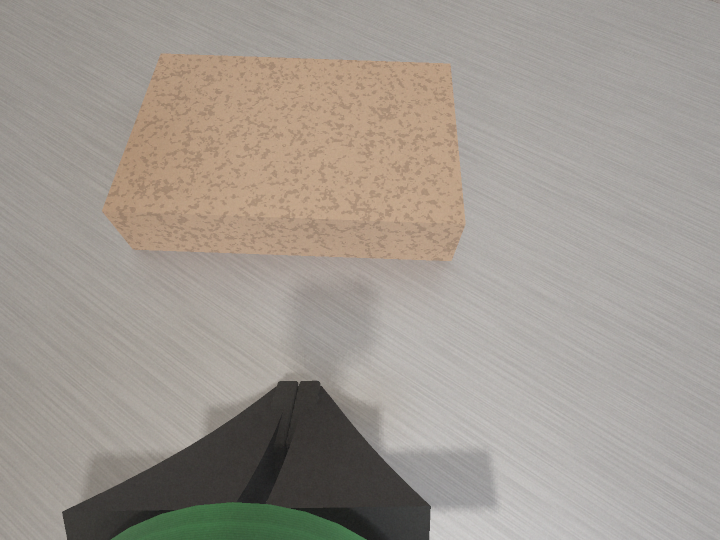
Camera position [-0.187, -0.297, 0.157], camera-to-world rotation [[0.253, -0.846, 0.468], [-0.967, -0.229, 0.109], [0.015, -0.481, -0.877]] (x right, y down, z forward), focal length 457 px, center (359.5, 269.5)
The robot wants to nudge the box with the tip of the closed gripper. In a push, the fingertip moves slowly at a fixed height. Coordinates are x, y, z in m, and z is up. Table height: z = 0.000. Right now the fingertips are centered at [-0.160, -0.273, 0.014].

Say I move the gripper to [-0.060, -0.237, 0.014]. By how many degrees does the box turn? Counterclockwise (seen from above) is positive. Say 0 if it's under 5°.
0

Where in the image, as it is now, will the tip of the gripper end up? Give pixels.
[293, 144]

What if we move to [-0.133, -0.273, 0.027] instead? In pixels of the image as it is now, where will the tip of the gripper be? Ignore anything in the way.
[323, 305]

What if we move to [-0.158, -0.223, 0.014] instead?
[155, 353]

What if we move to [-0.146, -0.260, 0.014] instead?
[275, 347]

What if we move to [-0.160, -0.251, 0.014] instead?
[233, 382]
